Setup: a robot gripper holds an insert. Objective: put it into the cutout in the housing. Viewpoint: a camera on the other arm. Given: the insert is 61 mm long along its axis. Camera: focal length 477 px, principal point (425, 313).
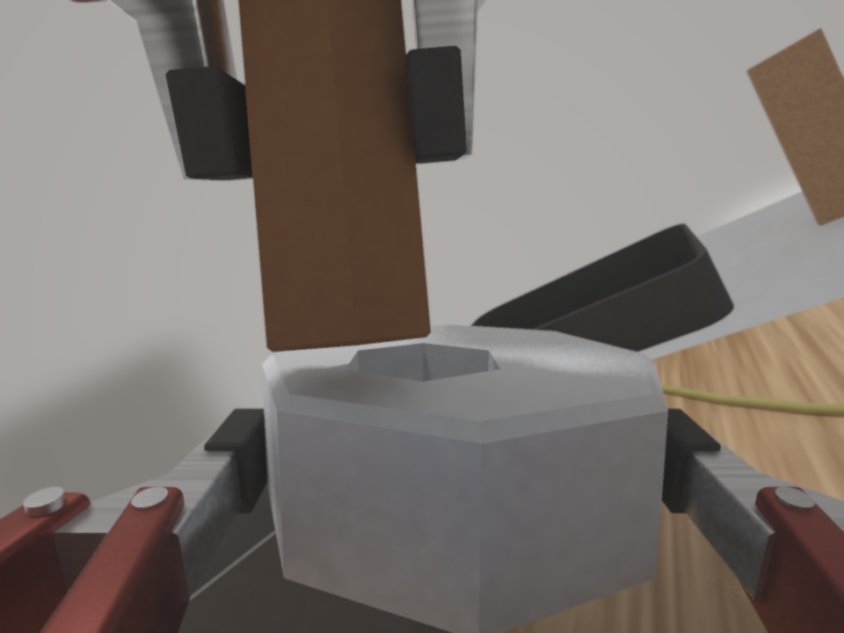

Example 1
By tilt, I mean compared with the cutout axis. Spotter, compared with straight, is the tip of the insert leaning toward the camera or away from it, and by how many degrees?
Toward the camera, 9°
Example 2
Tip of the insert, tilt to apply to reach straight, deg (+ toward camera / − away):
-9°
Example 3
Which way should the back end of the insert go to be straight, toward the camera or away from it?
Toward the camera, by 9°.
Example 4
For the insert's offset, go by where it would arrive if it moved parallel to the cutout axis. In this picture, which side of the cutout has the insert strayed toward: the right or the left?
It has strayed toward the left.
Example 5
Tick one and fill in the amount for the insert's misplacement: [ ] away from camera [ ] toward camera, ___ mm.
Toward camera, 14.6 mm
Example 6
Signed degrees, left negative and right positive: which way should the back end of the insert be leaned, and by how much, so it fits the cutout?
+4°
